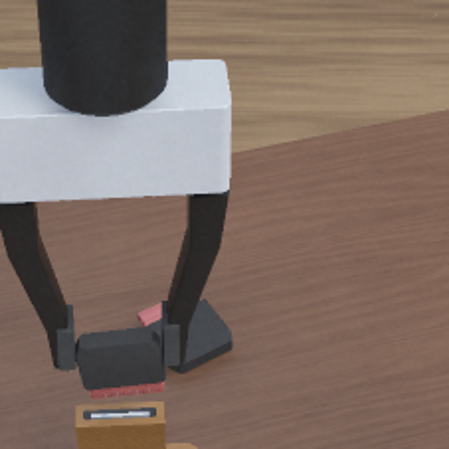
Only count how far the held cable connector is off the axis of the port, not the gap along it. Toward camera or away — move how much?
2.7 mm toward the camera.
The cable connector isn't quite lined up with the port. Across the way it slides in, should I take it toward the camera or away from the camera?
toward
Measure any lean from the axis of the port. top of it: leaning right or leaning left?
left
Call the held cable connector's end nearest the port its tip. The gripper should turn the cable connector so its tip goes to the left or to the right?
So the tip goes to the left.
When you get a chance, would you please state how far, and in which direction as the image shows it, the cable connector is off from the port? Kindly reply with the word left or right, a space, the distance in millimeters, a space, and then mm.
right 4.4 mm
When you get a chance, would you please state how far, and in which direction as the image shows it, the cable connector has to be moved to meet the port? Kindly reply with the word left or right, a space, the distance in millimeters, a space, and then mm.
left 4.4 mm
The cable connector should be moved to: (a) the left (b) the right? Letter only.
a
